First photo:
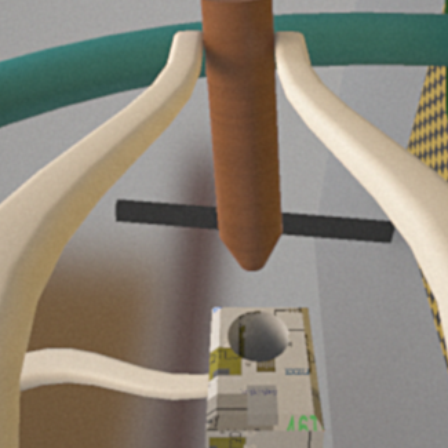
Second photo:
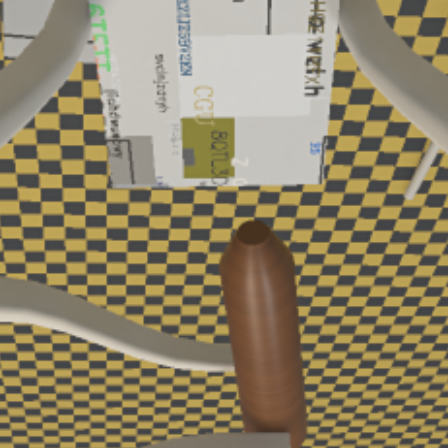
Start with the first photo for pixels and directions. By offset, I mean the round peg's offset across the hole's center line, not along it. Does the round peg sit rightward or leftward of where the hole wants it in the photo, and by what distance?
Leftward, 1.9 mm

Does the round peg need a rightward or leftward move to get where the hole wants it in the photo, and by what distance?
Rightward, 1.9 mm

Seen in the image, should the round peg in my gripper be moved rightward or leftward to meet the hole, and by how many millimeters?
Rightward, 1.9 mm

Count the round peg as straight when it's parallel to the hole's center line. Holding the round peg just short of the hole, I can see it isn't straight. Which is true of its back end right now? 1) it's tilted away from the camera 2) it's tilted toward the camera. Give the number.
1

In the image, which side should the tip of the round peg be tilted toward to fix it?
Left
